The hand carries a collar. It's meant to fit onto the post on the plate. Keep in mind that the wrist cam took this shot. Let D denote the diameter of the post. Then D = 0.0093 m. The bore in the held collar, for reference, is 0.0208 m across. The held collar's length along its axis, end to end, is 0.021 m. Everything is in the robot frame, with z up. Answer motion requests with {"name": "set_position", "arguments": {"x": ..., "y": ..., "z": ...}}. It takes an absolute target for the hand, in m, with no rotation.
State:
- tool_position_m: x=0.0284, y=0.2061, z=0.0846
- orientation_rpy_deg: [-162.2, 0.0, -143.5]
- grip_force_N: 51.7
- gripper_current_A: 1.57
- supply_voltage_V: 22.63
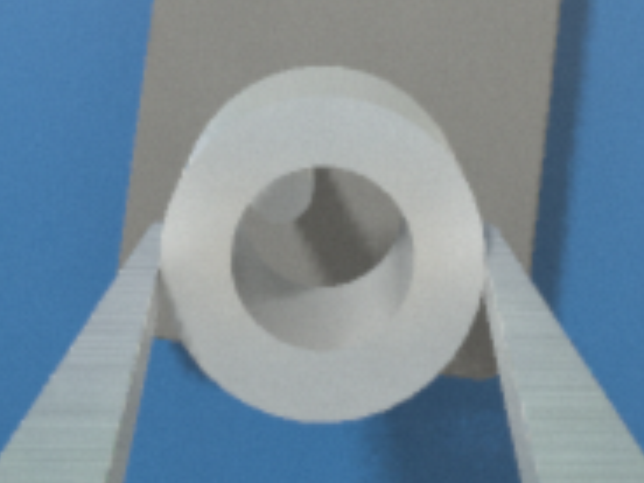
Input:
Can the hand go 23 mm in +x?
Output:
{"name": "set_position", "arguments": {"x": 0.0514, "y": 0.2061, "z": 0.0846}}

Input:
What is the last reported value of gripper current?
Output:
1.57 A
